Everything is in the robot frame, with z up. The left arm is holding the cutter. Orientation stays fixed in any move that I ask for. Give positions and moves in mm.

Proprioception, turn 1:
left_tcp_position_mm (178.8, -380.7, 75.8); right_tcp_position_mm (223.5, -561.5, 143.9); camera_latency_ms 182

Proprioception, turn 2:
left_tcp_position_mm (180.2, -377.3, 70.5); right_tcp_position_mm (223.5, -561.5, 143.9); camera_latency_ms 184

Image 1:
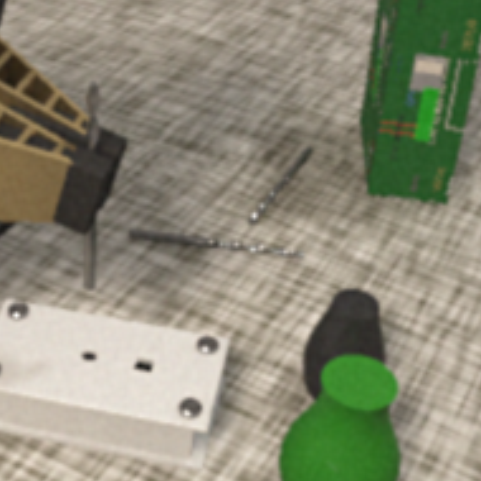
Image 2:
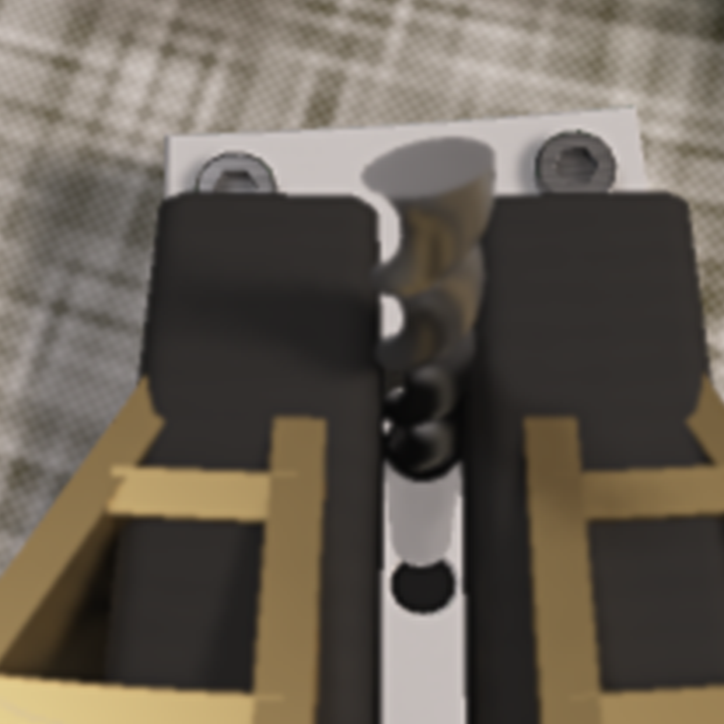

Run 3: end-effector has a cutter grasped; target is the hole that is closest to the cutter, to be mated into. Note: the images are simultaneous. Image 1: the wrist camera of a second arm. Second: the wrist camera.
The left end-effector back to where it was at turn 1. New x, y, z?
(178.8, -380.7, 75.8)
